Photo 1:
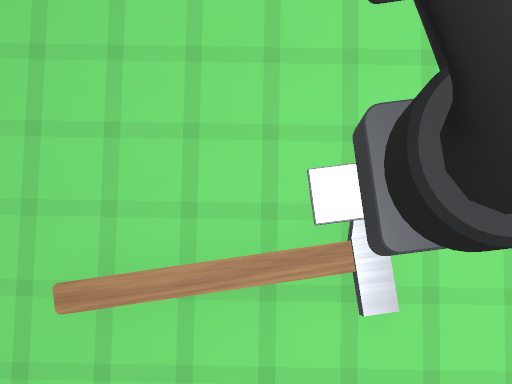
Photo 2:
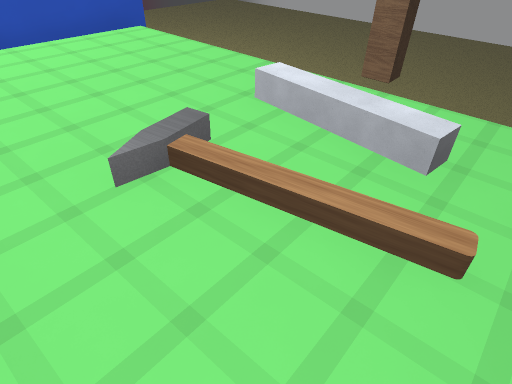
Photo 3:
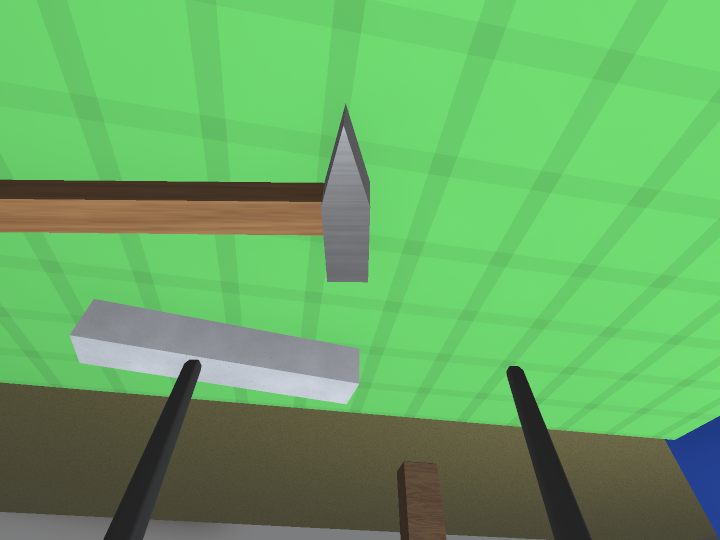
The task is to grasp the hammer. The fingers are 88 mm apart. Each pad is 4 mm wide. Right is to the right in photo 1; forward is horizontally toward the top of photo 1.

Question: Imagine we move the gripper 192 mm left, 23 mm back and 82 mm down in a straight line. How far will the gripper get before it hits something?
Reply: All the way
